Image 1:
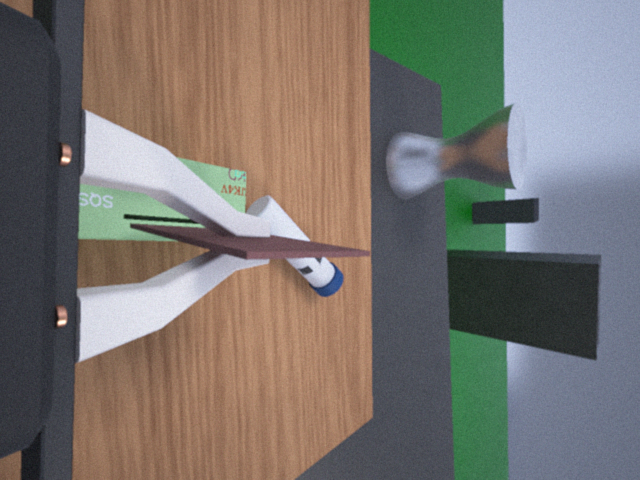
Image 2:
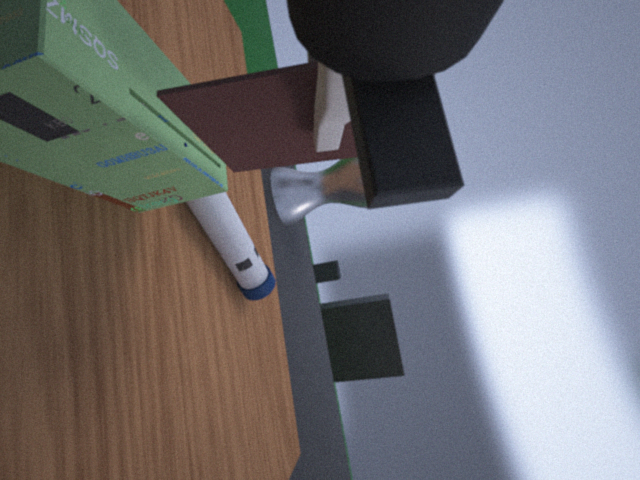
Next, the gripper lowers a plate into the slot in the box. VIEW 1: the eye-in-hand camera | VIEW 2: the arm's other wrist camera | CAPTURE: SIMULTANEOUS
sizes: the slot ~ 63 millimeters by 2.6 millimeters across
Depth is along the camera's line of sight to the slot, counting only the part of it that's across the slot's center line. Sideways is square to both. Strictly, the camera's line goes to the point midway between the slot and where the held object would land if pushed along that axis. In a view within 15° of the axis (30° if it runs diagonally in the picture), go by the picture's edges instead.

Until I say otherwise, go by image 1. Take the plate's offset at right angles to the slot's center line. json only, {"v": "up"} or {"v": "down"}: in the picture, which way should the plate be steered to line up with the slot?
{"v": "up"}
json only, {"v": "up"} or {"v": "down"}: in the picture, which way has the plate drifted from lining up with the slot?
{"v": "down"}
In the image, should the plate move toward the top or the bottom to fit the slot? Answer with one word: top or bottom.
top
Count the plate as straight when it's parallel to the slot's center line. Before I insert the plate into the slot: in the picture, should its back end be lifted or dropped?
Lifted
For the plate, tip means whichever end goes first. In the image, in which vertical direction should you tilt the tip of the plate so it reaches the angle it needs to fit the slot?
Down
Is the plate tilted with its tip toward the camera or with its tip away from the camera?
It's tilted 2.1° with its tip toward the camera.
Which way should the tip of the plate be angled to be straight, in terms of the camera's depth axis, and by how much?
Away from the camera, 2.1°
